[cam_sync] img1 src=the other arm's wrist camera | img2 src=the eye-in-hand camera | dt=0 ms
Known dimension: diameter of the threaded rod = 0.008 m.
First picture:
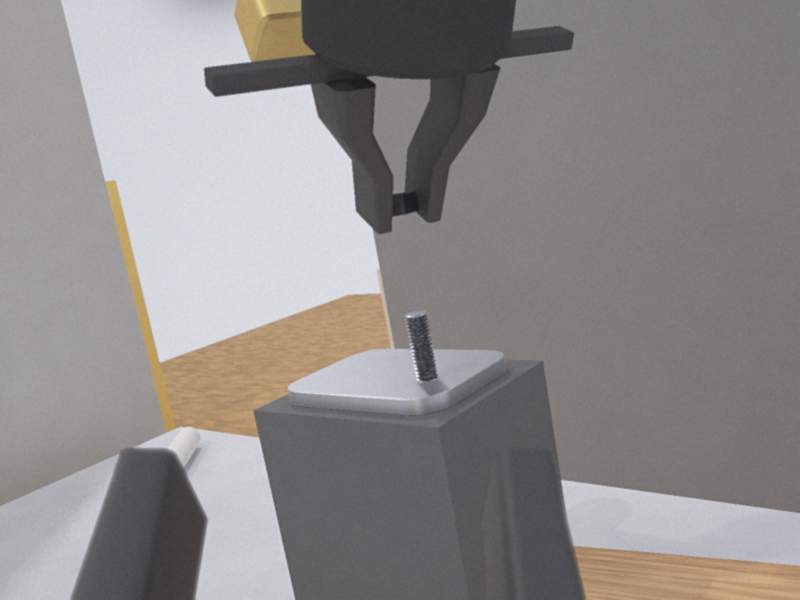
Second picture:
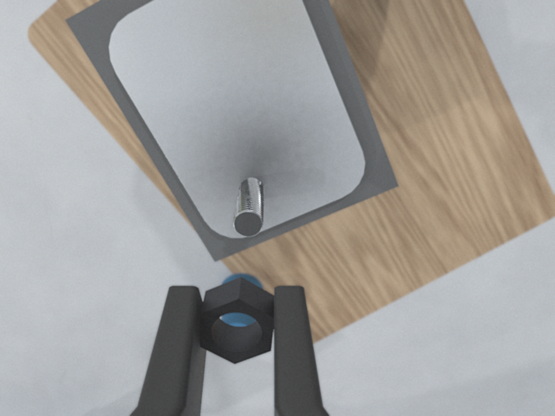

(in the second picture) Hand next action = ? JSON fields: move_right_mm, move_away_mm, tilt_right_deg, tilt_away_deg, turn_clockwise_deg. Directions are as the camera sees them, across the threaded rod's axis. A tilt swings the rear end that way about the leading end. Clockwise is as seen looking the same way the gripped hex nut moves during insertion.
{"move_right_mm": 0.0, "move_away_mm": 0.0, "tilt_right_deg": 0, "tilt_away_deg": 0, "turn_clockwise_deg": 0}
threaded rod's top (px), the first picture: (415, 313)
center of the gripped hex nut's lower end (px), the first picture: (397, 214)
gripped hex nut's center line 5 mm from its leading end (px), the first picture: (395, 199)
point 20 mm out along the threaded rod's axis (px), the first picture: (405, 256)
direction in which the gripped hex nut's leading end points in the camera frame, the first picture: [0.17, 0.97, 0.18]
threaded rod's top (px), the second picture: (248, 224)
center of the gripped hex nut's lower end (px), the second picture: (239, 308)
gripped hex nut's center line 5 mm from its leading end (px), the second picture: (237, 326)
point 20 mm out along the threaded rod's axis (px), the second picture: (243, 266)
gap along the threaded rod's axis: 34.5 mm
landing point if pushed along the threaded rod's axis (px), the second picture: (248, 224)
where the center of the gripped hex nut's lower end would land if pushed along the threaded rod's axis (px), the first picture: (415, 313)
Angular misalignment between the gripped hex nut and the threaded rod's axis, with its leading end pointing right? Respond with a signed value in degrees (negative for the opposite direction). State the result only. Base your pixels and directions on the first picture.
-0.2
